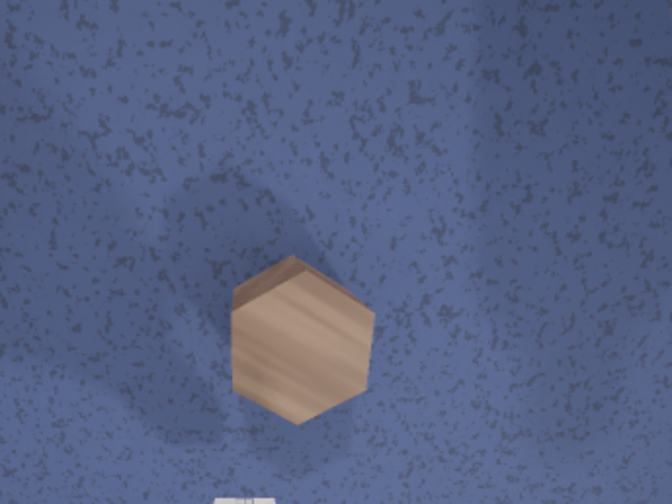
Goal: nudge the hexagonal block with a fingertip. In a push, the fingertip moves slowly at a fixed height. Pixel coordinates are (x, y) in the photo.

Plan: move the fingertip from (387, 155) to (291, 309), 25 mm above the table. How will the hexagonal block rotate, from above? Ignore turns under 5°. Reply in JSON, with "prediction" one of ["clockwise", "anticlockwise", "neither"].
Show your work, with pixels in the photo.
In the photo, it goes mostly down.
The center of mass is at (294, 335). Projected to the push's height, it's at (298, 344).
The push's line passes left of the center of mass.
Pushing down, left of the center of mass, turns it counterclockwise.
Answer: {"prediction": "anticlockwise"}
